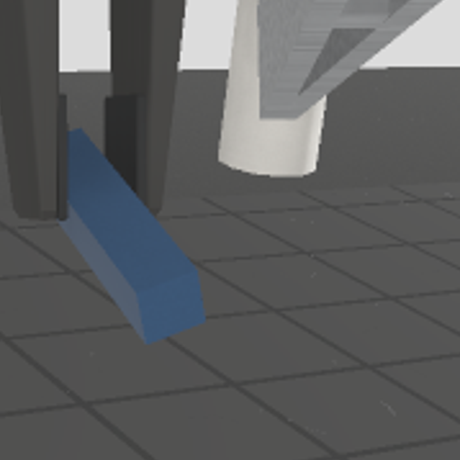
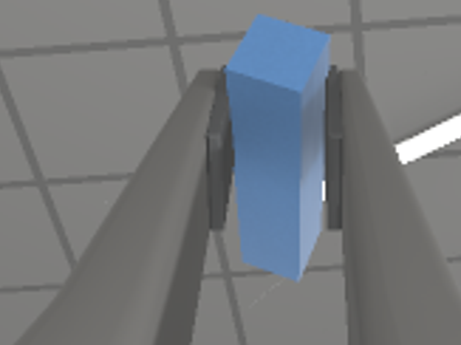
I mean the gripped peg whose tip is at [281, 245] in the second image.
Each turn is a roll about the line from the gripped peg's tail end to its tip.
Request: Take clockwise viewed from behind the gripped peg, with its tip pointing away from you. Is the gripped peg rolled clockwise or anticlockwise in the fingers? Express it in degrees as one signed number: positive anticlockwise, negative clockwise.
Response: -21
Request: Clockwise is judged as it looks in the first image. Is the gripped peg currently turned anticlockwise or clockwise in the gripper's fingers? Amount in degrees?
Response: Anticlockwise, 21°
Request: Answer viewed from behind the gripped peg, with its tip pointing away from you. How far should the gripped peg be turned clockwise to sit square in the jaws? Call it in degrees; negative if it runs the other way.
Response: -21
